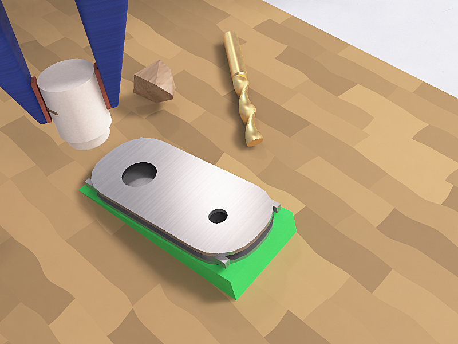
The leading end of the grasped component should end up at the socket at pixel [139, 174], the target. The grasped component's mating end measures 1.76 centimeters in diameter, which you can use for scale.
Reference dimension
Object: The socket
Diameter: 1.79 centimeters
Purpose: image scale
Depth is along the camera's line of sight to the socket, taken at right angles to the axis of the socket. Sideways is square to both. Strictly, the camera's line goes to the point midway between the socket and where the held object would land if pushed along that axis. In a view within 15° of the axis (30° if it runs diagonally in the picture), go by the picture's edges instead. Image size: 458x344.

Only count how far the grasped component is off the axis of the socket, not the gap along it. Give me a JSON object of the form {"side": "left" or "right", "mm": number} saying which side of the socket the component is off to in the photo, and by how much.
{"side": "left", "mm": 15.6}

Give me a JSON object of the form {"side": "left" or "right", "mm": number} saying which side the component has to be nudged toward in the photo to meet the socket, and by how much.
{"side": "right", "mm": 15.6}

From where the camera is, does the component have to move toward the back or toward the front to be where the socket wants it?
back

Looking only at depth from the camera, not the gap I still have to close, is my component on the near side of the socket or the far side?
It's on the near side.
